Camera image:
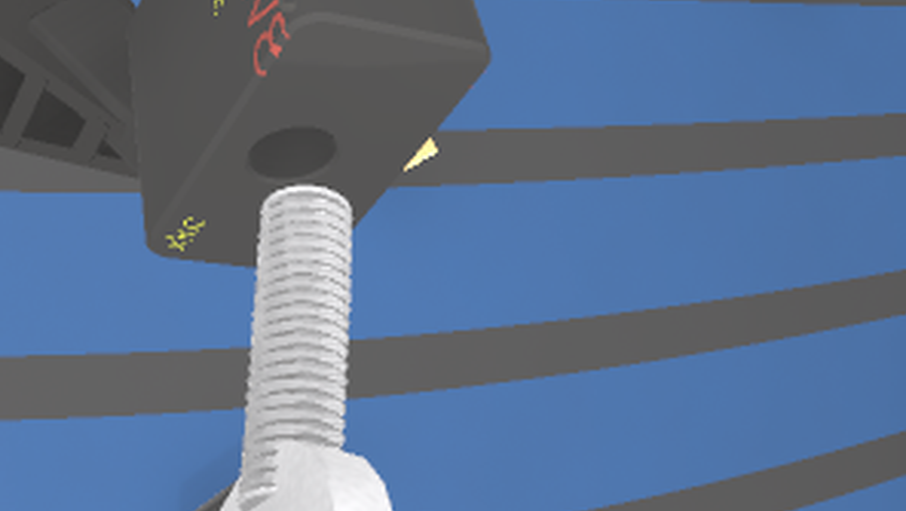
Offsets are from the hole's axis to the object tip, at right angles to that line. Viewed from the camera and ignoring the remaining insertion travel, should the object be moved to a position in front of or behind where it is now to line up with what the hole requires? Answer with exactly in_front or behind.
behind

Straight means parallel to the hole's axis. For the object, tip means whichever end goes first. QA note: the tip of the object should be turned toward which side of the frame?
Left

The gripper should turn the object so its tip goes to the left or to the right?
So the tip goes to the left.
